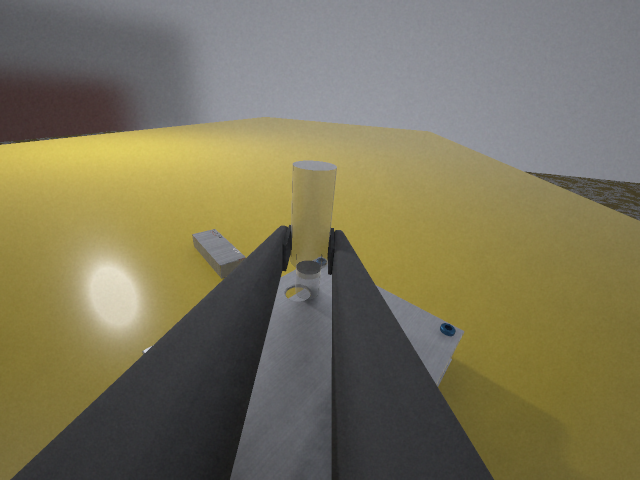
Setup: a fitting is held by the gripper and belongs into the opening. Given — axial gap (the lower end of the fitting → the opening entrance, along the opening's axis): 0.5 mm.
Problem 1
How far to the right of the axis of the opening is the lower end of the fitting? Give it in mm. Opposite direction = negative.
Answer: 4
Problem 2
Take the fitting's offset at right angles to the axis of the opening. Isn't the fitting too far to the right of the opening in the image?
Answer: Yes
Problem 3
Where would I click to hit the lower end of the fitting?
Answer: (307,292)
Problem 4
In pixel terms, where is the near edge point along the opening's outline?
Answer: (297,300)
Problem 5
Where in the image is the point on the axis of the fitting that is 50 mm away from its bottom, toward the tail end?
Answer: (313,189)
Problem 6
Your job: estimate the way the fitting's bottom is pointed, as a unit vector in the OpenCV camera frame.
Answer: [-0.07, 0.88, 0.47]
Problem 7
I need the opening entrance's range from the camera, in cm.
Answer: 12.7 cm
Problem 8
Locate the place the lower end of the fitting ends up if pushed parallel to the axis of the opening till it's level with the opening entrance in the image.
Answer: (307,292)
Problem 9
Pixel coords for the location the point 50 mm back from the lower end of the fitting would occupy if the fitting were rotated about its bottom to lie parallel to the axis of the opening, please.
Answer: (313,189)
